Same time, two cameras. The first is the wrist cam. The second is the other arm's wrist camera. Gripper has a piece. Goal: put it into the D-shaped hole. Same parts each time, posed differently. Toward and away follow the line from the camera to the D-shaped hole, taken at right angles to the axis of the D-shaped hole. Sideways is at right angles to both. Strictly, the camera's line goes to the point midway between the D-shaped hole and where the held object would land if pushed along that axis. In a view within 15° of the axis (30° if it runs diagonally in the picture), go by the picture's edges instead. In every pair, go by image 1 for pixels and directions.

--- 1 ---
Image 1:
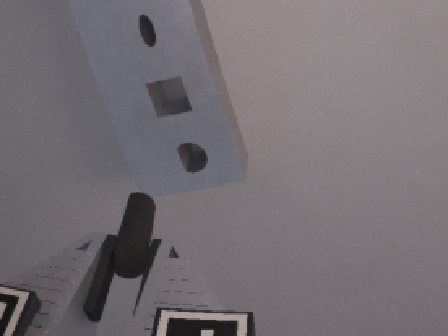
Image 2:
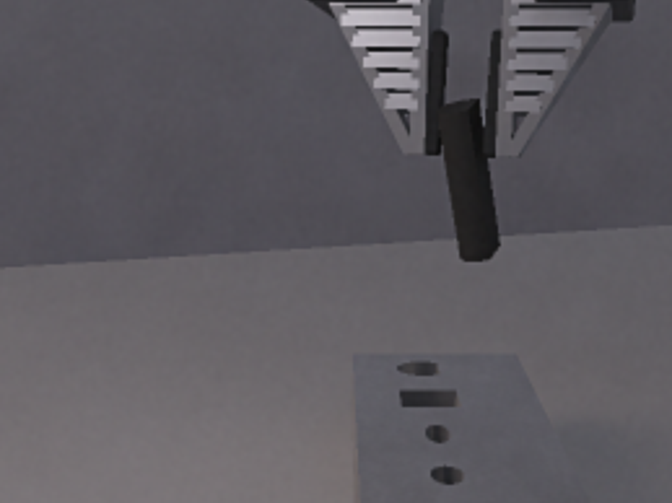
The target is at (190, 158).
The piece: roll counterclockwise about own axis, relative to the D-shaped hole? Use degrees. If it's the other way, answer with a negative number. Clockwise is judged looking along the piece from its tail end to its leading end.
-22

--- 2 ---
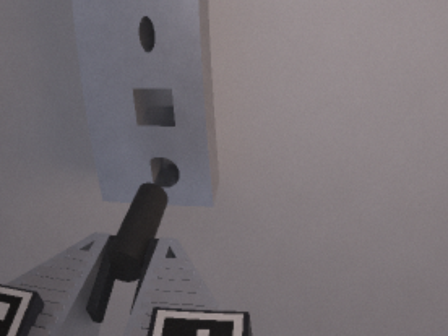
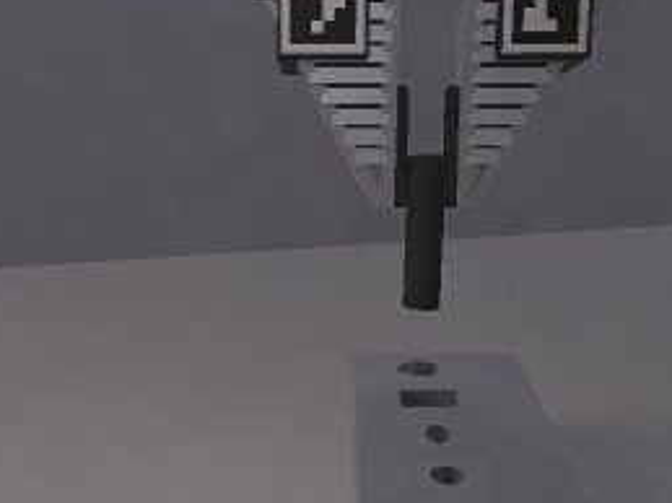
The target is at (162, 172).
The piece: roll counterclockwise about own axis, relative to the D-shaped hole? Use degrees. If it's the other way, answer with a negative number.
0

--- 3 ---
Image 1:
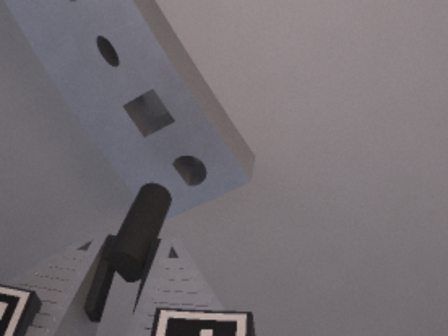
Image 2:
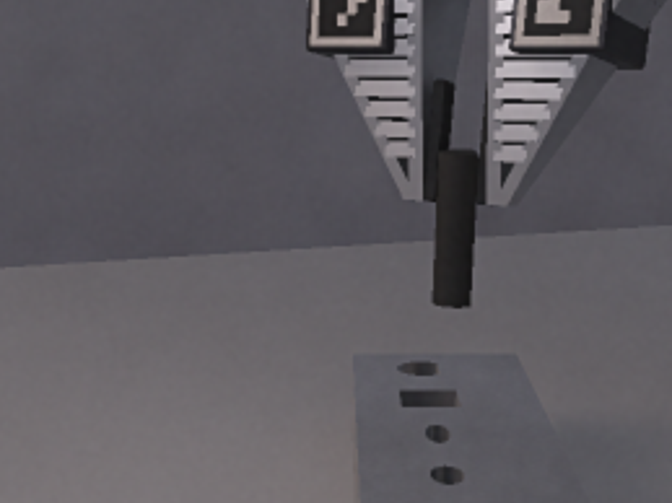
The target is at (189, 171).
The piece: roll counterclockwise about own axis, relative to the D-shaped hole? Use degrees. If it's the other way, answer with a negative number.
2

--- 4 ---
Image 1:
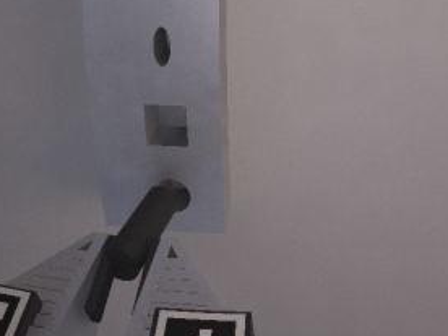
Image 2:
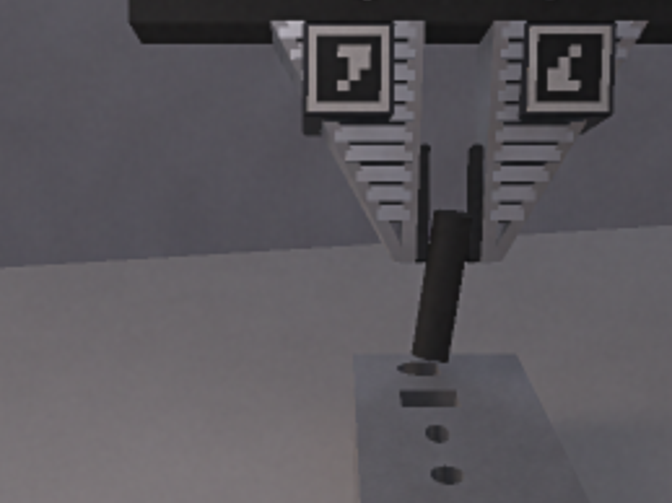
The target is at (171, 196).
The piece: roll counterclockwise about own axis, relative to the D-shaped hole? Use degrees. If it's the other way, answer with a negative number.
1

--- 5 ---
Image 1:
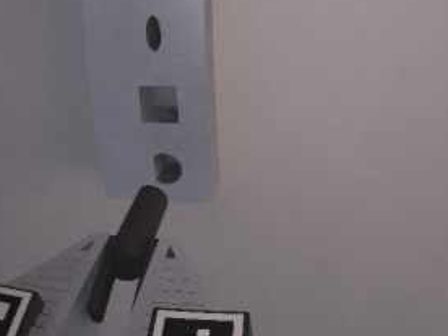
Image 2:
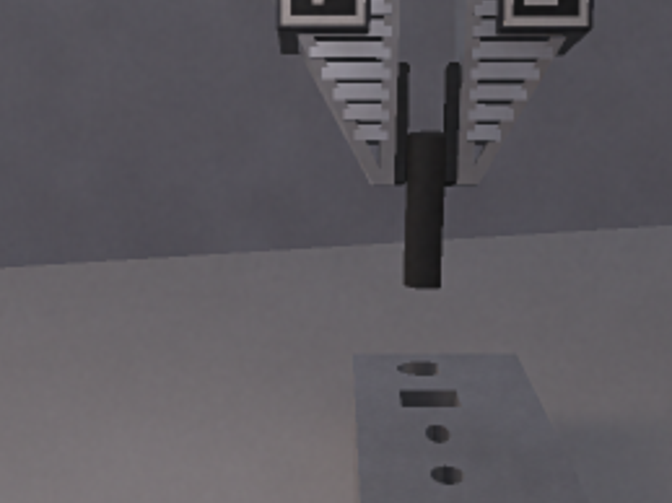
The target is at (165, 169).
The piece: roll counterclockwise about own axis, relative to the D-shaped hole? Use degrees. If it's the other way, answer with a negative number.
0

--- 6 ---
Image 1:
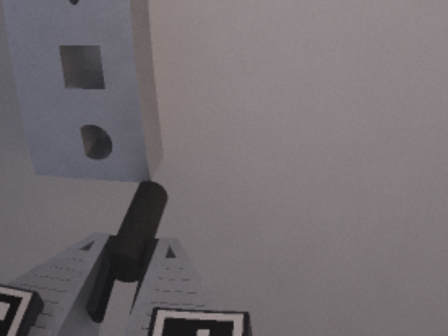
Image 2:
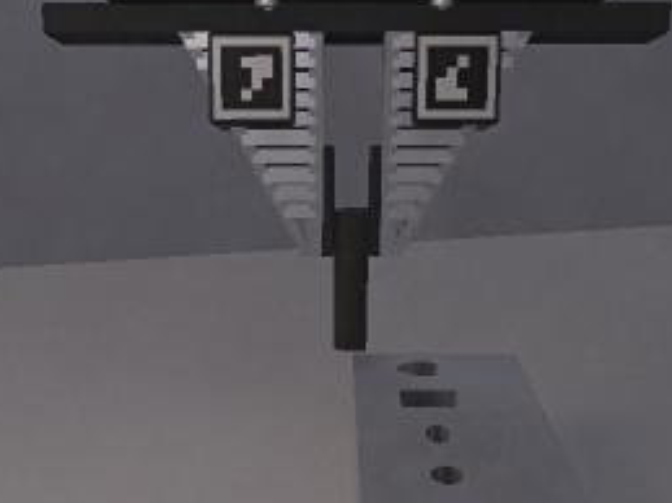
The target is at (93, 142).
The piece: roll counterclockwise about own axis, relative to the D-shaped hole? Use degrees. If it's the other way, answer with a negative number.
0
